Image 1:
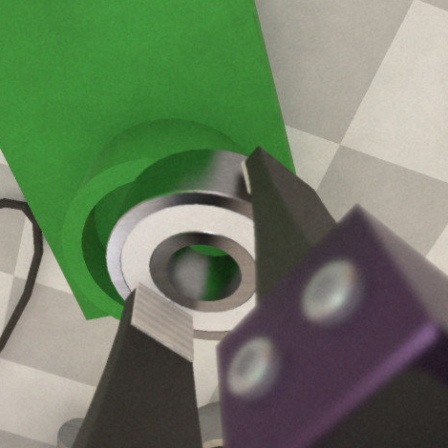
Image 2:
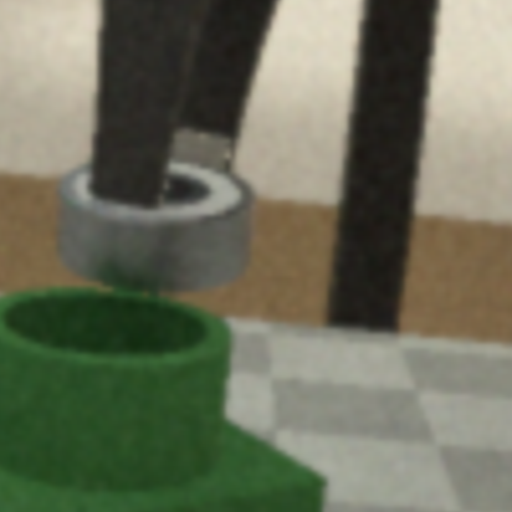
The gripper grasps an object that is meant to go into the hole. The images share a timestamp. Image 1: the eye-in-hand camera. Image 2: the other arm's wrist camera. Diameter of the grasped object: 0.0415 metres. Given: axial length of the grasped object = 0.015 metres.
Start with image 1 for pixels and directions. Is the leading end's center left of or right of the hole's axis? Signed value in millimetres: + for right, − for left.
+10.6

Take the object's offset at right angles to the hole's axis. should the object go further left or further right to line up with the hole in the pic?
further left

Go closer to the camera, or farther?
Farther.

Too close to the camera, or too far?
Too close.

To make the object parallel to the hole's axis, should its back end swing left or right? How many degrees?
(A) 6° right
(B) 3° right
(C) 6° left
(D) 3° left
B

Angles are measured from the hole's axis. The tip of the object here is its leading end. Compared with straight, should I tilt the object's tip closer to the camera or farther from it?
Farther from the camera.

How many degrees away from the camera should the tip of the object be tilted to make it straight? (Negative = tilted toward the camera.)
9°
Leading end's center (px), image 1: (213, 229)
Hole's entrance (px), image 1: (163, 253)
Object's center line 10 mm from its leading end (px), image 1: (206, 258)
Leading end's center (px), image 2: (153, 253)
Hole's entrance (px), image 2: (105, 322)
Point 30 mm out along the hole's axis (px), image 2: (117, 177)
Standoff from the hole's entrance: 11.2 mm
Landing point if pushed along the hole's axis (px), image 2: (149, 303)
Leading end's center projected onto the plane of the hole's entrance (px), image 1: (215, 205)

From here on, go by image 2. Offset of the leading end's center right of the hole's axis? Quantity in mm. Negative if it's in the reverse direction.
+8.8
